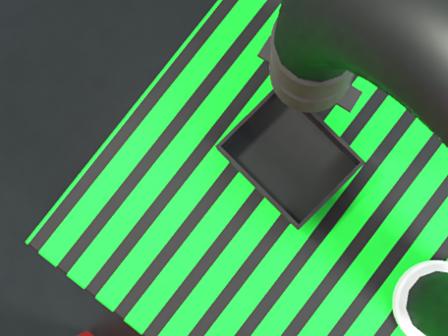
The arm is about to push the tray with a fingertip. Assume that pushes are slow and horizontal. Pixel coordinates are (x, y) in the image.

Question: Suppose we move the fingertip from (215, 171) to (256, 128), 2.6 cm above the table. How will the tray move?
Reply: It slides, and turns clockwise by about 30° (seen from above).
